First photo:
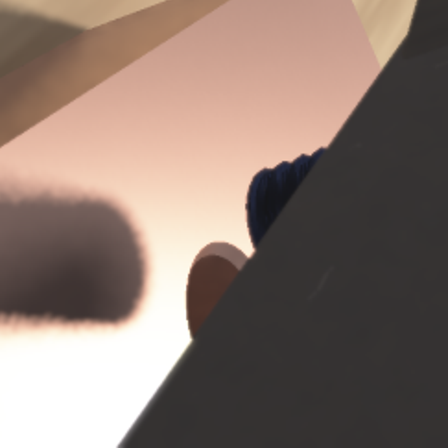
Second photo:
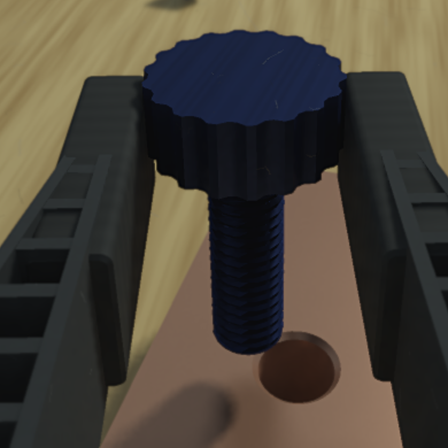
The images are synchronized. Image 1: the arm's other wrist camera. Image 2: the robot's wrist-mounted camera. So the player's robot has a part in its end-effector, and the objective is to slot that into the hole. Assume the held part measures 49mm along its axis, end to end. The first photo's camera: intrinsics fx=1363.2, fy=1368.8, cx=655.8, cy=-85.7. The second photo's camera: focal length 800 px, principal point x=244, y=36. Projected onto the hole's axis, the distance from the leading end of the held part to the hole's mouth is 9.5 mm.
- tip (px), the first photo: x=278, y=231
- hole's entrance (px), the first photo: x=234, y=321
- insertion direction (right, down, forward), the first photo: [-0.93, 0.33, 0.16]
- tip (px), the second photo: x=248, y=329
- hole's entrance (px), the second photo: x=296, y=365
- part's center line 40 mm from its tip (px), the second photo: x=244, y=124
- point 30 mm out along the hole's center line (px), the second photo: x=299, y=231
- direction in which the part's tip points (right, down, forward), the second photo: [0.01, 0.90, 0.43]
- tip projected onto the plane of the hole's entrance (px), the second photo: x=248, y=369
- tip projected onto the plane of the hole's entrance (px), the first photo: x=187, y=262
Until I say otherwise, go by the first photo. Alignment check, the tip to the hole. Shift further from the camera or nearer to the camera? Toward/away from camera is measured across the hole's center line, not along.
further
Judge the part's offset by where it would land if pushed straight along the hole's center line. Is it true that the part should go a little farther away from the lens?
Yes
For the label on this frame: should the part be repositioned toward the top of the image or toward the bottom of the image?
Bottom
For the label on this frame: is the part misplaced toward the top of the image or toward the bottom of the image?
Top
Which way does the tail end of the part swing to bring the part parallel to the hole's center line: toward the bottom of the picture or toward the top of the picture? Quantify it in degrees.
down, 1°
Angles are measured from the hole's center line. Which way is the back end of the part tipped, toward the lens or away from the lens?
Away from the lens
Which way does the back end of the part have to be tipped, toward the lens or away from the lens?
Toward the lens
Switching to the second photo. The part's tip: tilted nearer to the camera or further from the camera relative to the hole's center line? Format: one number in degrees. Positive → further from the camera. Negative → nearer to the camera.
-2
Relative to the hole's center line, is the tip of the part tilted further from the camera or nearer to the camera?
nearer
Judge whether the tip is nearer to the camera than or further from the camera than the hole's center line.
nearer
